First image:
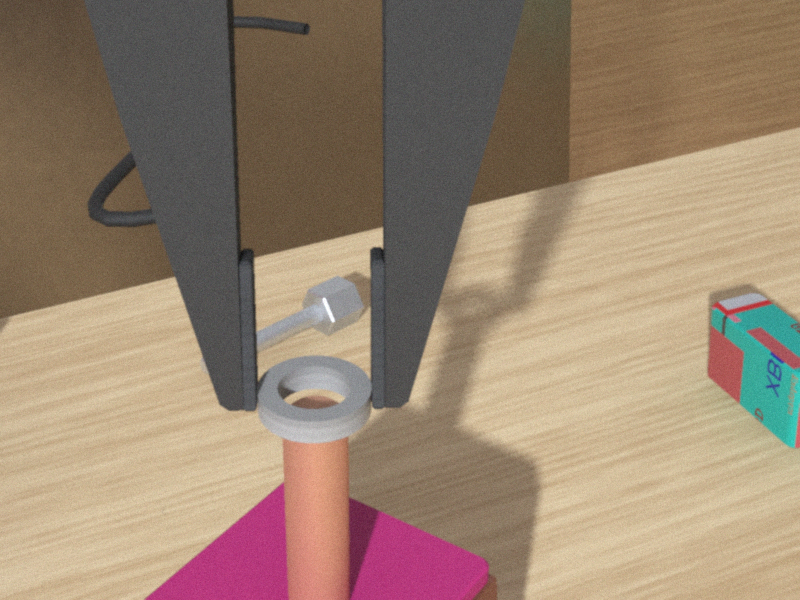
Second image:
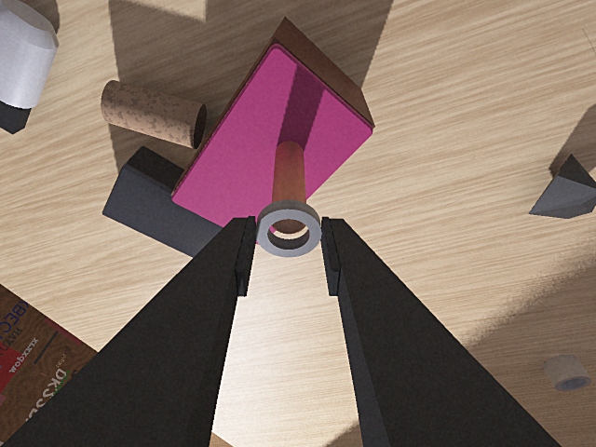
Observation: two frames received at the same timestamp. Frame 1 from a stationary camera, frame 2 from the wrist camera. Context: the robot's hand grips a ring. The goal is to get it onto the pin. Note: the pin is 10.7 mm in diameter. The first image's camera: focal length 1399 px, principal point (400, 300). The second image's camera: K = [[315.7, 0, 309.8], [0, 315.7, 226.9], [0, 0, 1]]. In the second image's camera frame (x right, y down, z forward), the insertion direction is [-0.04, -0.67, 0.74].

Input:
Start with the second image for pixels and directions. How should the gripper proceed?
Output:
It's lined up and straight, so guide it straight on.
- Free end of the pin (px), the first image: (315, 410)
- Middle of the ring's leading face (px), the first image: (314, 409)
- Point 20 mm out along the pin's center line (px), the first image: (312, 303)
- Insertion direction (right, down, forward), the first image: [-0.01, 0.85, 0.53]
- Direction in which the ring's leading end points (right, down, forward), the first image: [-0.01, 0.85, 0.53]
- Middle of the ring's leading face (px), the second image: (288, 224)
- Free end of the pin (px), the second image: (288, 223)
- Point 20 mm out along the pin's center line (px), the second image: (288, 279)
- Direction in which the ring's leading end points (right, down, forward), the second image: [-0.04, -0.67, 0.74]
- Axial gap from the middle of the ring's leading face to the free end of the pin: 0 mm
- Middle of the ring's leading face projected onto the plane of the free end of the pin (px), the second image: (288, 224)
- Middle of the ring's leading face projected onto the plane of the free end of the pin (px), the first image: (314, 410)
